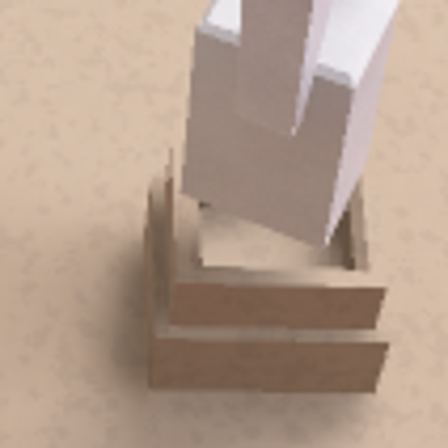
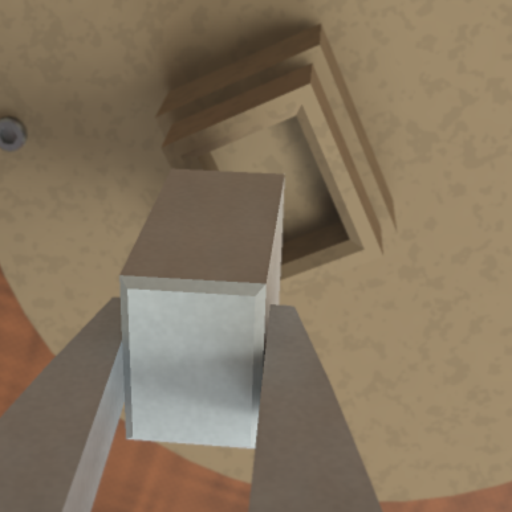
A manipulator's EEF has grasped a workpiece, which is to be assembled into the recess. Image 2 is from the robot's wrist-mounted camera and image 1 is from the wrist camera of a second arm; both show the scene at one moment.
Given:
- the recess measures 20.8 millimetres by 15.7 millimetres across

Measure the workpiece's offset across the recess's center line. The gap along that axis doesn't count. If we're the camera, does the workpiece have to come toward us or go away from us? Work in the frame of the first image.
away from us

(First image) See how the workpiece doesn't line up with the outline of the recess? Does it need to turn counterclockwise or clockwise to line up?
counterclockwise

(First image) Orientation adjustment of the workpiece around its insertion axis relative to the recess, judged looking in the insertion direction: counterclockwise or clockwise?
counterclockwise

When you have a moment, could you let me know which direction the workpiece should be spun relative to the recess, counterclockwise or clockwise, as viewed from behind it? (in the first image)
Counterclockwise

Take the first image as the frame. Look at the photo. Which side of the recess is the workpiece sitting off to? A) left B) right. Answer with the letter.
A

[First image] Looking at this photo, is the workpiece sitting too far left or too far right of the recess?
It's sitting too far left.
